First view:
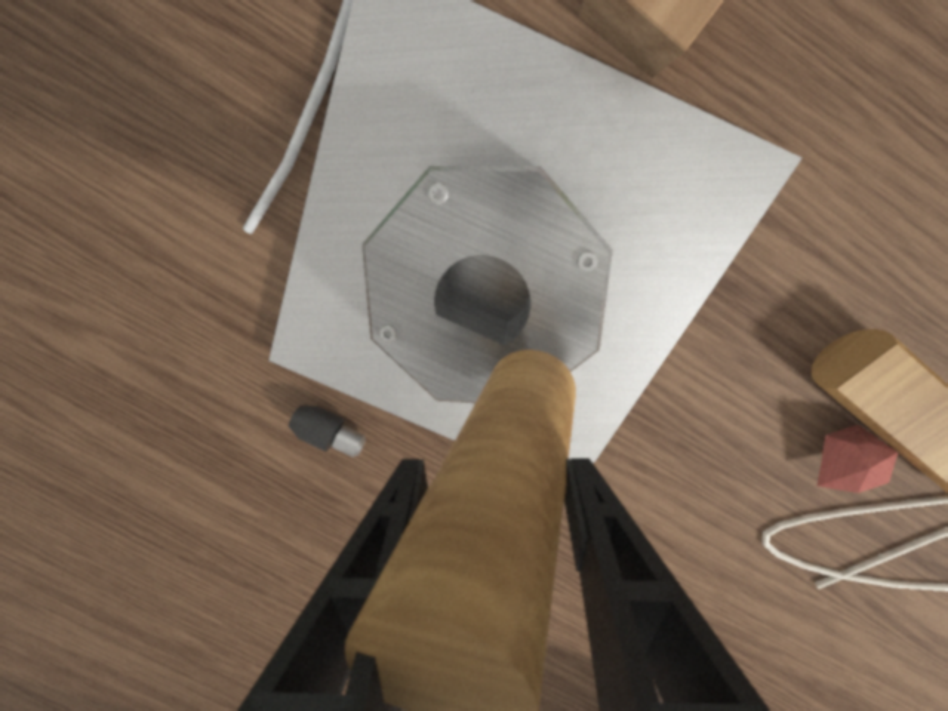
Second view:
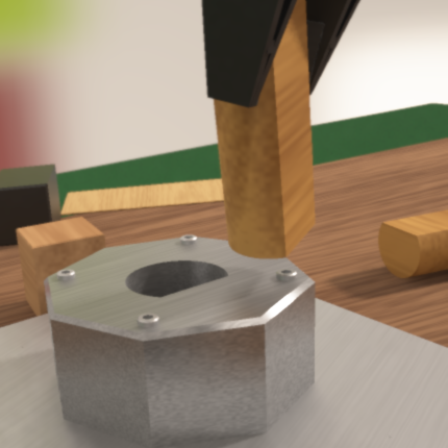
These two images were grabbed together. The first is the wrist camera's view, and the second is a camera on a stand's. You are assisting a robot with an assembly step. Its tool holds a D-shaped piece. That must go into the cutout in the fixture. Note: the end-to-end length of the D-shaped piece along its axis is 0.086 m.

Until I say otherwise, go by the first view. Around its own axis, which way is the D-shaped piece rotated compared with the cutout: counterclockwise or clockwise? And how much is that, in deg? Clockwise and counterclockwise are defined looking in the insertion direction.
counterclockwise, 25°

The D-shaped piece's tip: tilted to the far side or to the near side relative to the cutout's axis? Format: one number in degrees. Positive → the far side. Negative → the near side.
-2

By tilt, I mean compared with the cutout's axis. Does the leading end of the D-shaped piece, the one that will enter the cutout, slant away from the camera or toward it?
toward

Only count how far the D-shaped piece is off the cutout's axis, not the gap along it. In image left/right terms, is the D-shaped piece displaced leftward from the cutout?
No

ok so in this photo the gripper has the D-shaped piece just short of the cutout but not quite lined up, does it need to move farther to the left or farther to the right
farther to the left

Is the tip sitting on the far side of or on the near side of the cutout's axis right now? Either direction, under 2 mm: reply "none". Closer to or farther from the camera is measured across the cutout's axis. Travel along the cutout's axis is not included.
far side

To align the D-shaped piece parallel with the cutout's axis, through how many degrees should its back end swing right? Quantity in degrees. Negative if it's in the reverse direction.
8

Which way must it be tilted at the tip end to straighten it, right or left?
left
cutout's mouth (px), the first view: [481, 304]
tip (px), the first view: [531, 389]
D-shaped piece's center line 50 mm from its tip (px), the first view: [496, 499]
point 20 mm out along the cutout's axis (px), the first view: [474, 324]
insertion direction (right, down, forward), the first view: [0.13, -0.39, 0.91]
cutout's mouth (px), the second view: [176, 277]
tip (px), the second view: [275, 237]
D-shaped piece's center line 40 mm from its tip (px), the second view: [265, 100]
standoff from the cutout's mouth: 10.1 mm
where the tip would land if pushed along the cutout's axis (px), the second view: [275, 270]
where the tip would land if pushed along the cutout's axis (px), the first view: [531, 376]

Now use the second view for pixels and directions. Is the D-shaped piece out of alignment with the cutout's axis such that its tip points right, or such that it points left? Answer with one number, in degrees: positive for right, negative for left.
3

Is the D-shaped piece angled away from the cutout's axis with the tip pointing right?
yes
